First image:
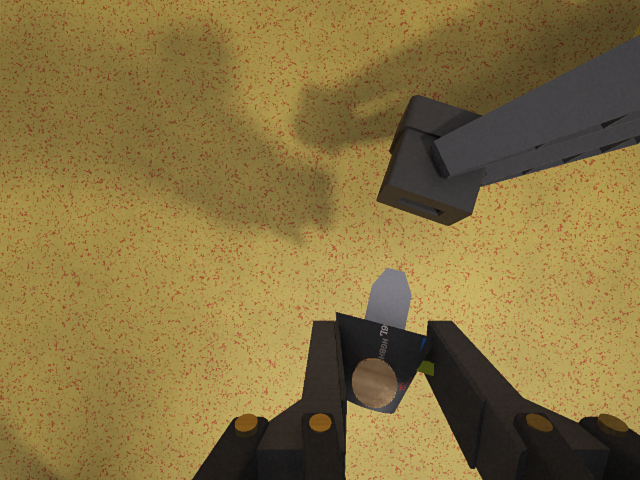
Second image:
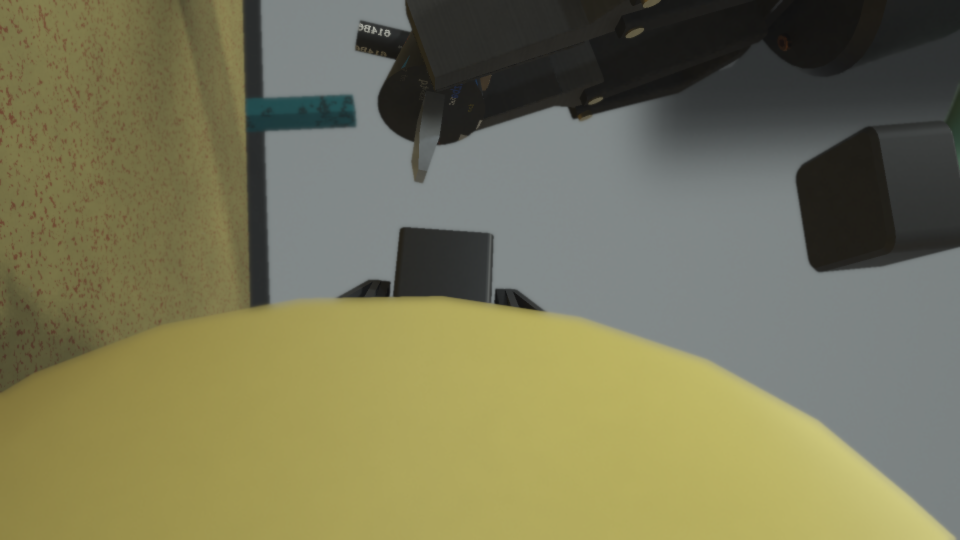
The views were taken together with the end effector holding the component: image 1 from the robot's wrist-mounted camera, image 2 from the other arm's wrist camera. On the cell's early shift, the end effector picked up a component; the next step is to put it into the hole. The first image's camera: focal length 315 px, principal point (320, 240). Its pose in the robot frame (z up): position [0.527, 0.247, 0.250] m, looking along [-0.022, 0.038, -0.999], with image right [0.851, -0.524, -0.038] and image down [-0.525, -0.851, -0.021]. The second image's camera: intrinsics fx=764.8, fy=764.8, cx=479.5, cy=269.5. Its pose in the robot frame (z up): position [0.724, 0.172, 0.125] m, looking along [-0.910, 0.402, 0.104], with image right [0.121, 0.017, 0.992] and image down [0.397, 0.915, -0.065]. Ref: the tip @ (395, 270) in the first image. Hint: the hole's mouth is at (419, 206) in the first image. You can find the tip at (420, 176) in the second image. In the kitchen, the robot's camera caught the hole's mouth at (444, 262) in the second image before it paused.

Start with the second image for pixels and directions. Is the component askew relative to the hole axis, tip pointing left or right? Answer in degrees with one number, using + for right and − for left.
-3
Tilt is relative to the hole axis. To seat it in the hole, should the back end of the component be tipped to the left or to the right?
left
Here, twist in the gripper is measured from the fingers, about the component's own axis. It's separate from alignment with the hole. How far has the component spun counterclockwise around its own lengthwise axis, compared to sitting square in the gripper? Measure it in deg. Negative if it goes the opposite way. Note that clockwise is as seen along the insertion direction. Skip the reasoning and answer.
8
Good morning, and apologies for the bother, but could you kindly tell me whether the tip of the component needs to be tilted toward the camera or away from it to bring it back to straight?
Toward
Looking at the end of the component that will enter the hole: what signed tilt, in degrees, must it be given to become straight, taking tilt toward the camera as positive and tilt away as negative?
5°
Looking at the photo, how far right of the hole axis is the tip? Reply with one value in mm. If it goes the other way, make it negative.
-7
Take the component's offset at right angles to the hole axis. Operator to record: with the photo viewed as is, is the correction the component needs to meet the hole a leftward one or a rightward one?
Rightward
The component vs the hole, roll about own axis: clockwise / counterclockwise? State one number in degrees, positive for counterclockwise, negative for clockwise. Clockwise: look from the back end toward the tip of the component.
9
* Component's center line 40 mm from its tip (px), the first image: (371, 382)
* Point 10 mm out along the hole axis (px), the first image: (411, 232)
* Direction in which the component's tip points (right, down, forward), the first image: [0.25, -0.95, 0.21]
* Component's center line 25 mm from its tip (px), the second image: (433, 92)
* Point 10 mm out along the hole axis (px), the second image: (447, 226)
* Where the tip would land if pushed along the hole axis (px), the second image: (413, 260)
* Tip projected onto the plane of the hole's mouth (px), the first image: (414, 212)
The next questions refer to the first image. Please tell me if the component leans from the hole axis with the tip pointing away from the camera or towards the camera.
Away
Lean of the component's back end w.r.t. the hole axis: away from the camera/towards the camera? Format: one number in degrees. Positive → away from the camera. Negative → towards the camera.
-2
